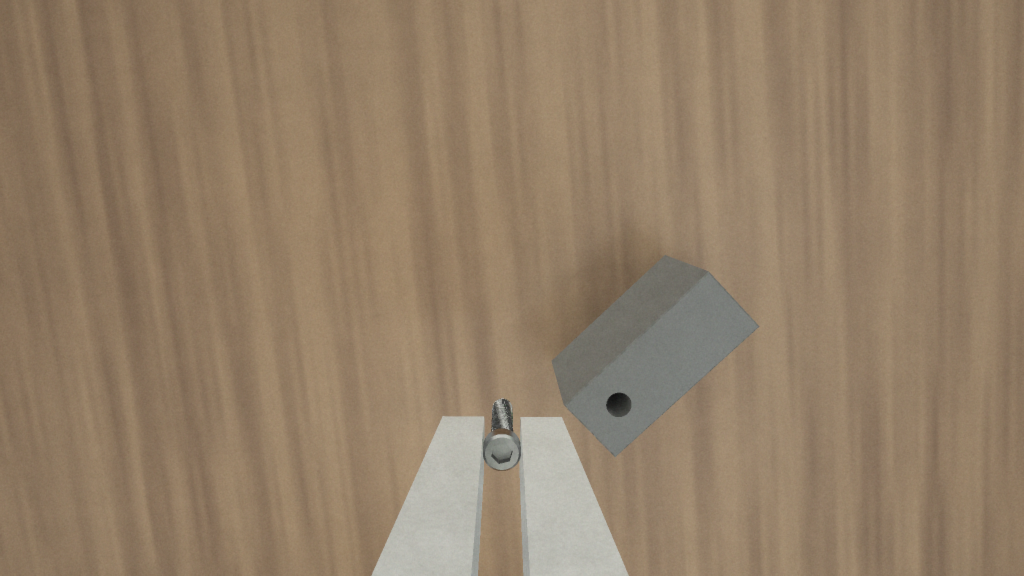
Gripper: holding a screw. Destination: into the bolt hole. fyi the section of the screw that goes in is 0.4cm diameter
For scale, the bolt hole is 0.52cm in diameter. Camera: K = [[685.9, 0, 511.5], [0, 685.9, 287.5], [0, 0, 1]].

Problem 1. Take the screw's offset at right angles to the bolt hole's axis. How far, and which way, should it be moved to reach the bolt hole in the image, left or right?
22.4 mm right
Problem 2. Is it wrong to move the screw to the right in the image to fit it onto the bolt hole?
No
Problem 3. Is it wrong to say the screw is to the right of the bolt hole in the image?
Yes
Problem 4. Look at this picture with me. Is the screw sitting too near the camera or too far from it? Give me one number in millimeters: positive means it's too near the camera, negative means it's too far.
+7.3 mm
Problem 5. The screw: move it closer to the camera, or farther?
Farther
